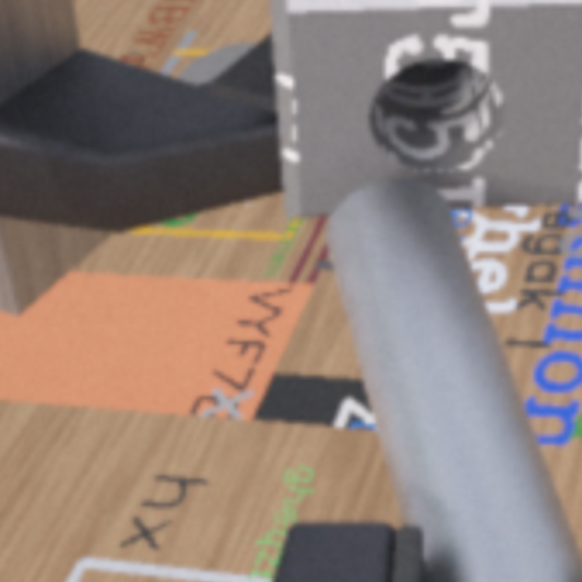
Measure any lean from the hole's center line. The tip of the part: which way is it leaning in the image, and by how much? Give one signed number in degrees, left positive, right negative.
9°

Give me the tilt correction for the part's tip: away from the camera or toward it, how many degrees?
Away from the camera, 6°

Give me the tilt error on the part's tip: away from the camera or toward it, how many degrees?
Toward the camera, 6°

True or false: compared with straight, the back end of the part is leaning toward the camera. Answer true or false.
false

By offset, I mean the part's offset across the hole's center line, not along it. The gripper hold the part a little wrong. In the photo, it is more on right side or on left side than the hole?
Left side

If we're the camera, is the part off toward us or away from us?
away from us

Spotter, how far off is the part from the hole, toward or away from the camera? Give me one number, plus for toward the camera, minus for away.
-10.4 mm
